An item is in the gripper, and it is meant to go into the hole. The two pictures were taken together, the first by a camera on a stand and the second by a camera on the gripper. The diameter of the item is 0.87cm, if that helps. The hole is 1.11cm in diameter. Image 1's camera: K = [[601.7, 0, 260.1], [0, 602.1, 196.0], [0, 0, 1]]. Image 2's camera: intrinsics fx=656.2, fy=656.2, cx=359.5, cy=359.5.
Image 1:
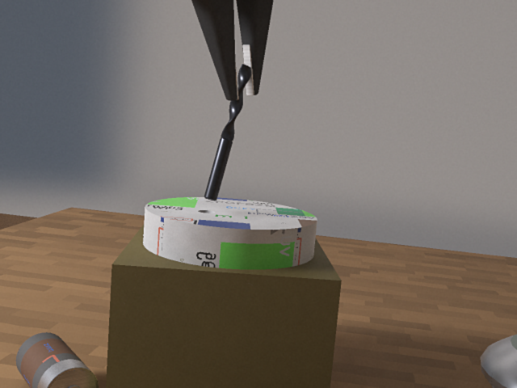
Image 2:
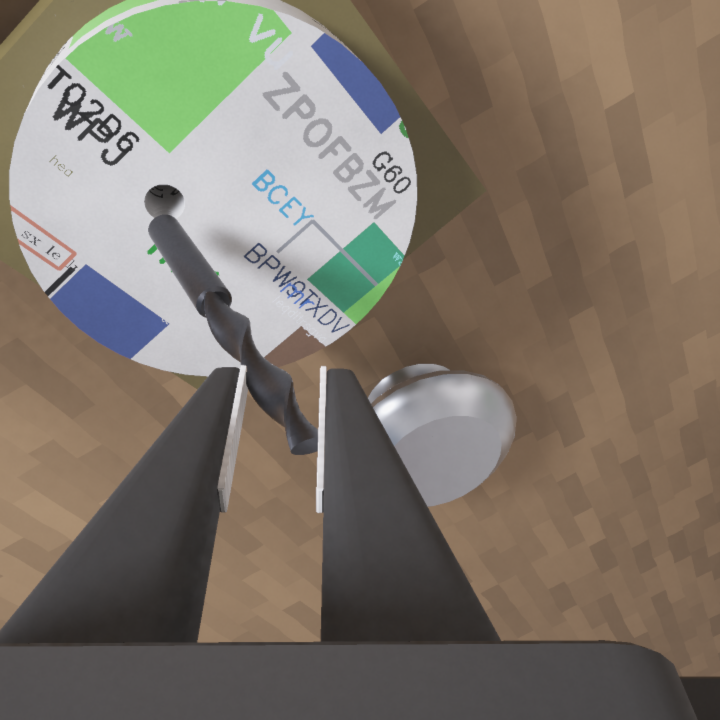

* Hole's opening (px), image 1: (206, 211)
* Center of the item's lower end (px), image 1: (210, 199)
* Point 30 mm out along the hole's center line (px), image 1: (209, 166)
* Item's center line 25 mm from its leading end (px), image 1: (220, 163)
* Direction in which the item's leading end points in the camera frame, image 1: [-0.26, 0.96, -0.05]
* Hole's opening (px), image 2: (164, 202)
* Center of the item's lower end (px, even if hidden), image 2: (163, 227)
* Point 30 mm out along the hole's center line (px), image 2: (167, 253)
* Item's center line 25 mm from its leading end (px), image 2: (192, 271)
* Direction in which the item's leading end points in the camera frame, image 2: [-0.49, -0.56, 0.66]
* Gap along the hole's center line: 8.6 mm
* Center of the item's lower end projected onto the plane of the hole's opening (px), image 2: (162, 214)
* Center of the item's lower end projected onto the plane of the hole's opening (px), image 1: (209, 212)

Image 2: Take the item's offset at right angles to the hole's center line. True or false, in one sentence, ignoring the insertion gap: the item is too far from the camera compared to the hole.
True, it is too far from the camera.

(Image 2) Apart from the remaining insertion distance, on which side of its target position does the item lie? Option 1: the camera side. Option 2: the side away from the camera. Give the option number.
2

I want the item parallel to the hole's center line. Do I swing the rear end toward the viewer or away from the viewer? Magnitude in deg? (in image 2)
0 degrees
